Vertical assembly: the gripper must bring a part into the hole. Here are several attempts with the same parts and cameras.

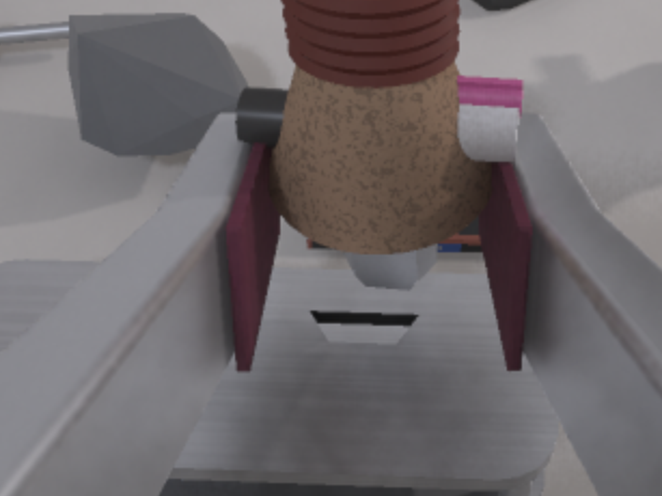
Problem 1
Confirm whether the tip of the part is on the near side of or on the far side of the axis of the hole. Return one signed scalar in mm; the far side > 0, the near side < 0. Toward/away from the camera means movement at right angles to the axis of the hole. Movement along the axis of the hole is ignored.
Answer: 4

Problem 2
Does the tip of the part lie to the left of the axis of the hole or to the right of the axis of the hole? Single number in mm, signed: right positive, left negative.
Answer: 4

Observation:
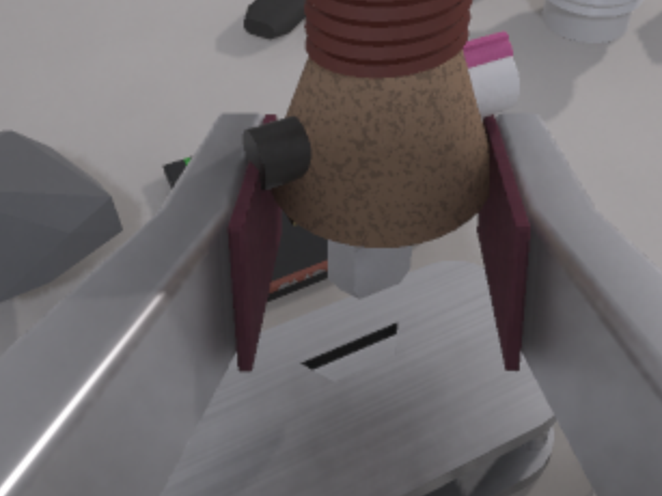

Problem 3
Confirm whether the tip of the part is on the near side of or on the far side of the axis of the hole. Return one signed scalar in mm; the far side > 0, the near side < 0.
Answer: 3

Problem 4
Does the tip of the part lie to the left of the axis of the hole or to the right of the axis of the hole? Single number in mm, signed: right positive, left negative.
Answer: 3

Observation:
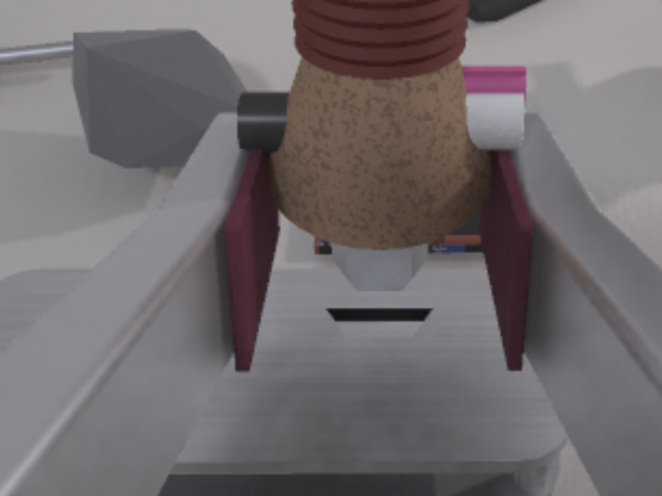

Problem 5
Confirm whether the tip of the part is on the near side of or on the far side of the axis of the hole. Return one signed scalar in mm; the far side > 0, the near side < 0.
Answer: 0

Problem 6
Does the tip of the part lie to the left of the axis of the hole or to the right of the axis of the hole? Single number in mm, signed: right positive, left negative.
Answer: 0

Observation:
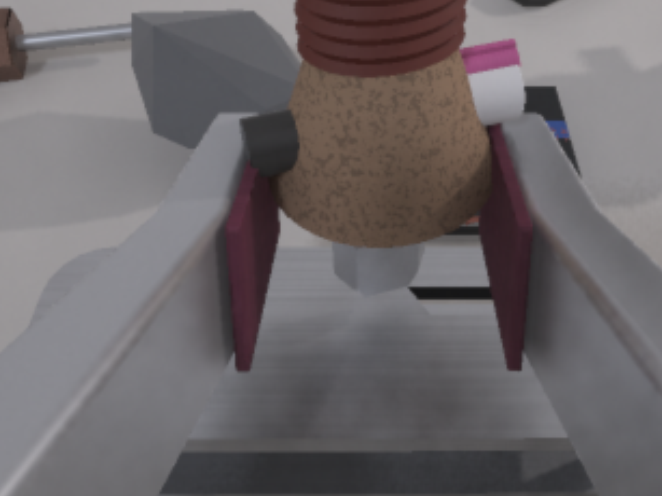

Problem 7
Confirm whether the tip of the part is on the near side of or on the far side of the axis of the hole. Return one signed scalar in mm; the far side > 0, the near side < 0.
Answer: -2

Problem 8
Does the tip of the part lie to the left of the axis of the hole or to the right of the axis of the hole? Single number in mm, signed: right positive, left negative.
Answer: -13
